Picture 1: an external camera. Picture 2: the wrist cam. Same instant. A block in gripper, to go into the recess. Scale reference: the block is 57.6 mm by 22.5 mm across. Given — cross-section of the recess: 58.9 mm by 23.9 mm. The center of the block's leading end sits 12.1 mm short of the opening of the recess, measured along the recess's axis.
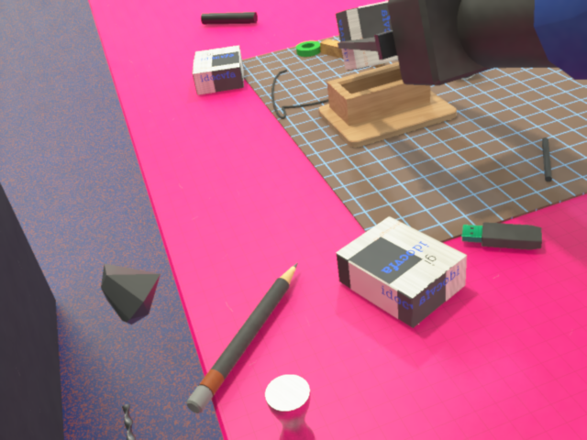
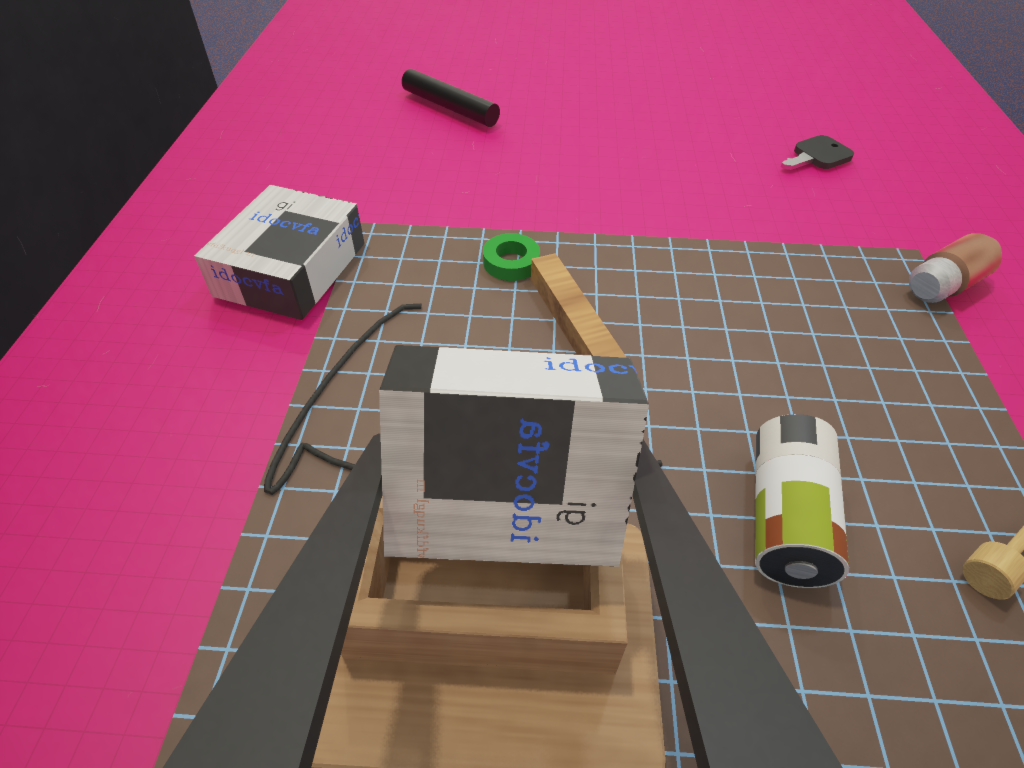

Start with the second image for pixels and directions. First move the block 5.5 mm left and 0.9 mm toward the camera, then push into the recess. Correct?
Not yet. Swing the block's upper end 4 deg left and 21 deg toward the camera, pivoting on its bottom. Roll it 3 deg clockwise, as seen from its upper end. Then make that move, and slide it straight in.

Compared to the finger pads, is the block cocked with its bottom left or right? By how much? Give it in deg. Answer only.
Left, 3 deg
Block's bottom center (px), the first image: (382, 63)
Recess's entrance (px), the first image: (377, 78)
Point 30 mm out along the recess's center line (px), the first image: (376, 44)
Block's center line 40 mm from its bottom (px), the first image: (373, 13)
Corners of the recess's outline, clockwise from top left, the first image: (340, 82), (402, 65), (415, 74), (351, 92)
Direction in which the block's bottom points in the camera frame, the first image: [0.21, 0.95, 0.25]
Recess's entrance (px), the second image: (482, 558)
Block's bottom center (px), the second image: (502, 533)
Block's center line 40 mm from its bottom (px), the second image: (512, 398)
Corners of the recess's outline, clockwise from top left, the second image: (383, 514), (589, 525), (591, 607), (366, 594)
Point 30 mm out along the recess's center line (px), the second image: (479, 500)
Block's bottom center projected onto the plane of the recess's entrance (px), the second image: (502, 554)
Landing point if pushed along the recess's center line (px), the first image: (382, 76)
